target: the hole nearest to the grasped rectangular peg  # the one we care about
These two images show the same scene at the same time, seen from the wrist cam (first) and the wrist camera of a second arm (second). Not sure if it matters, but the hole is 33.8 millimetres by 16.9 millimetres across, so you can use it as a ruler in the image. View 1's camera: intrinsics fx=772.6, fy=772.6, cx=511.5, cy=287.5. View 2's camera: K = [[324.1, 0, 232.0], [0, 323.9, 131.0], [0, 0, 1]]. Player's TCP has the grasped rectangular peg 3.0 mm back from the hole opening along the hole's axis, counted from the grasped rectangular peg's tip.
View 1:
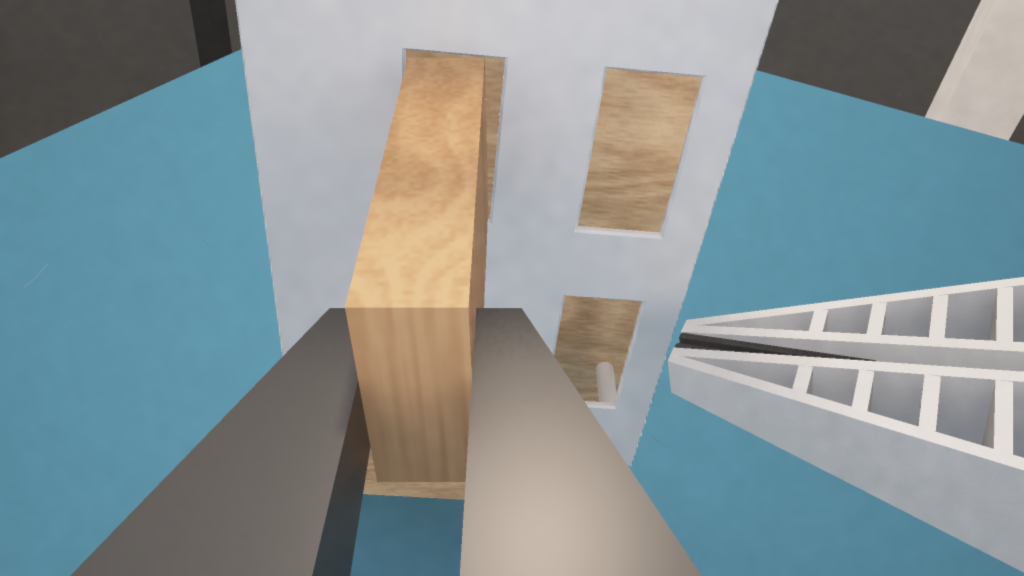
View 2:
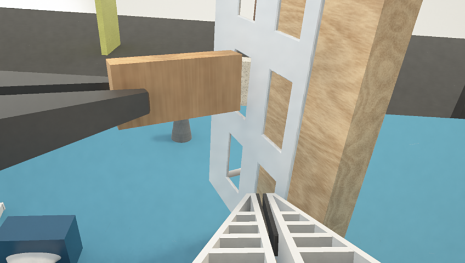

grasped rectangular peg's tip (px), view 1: (450, 138)
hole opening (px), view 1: (450, 144)
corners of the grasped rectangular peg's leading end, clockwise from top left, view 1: (407, 57), (484, 57), (488, 207), (421, 207)
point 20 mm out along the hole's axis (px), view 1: (443, 205)
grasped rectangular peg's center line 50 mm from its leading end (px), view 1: (426, 331)
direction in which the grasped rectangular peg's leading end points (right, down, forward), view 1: [0.00, -0.64, 0.77]
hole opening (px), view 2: (240, 84)
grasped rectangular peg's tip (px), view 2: (235, 80)
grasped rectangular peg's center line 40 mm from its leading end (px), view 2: (161, 89)
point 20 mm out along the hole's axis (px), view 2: (205, 89)
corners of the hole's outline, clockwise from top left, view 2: (235, 49), (250, 58), (244, 119), (231, 106)
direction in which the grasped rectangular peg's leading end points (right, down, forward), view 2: [0.89, -0.17, 0.42]
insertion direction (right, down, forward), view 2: [0.89, -0.17, 0.42]
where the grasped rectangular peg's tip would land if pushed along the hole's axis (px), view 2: (240, 79)
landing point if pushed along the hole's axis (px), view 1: (451, 129)
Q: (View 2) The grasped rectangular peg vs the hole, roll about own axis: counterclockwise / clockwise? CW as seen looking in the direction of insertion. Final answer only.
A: counterclockwise
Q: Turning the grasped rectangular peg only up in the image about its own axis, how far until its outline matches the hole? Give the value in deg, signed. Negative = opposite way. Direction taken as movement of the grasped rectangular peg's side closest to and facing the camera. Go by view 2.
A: -5.5
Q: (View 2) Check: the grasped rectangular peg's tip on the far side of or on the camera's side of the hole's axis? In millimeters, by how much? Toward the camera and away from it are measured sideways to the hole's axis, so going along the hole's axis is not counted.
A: camera's side, 1.2 mm
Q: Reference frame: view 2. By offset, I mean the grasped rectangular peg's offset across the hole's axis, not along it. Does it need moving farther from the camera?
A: Yes.
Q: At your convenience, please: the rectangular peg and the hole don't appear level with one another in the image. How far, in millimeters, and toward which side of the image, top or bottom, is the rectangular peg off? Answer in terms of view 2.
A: Toward the top, 2.6 mm
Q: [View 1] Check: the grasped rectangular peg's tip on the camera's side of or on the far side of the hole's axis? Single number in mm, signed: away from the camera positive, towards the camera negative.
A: -2.9
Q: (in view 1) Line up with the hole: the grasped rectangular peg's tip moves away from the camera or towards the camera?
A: away
